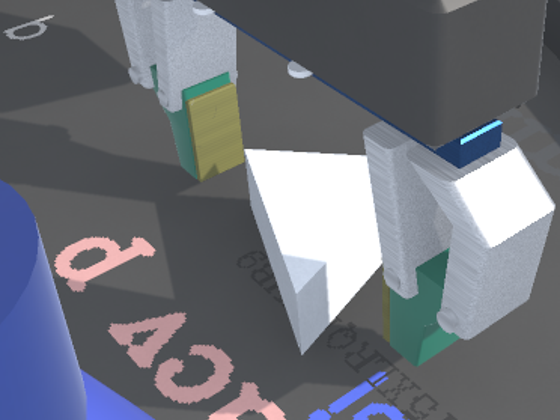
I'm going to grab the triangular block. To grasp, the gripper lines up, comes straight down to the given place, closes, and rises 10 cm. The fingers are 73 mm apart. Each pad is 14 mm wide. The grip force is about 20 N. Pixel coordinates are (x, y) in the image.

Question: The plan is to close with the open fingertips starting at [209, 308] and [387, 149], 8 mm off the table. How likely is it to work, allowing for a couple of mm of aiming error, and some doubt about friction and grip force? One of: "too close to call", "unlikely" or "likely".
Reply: too close to call
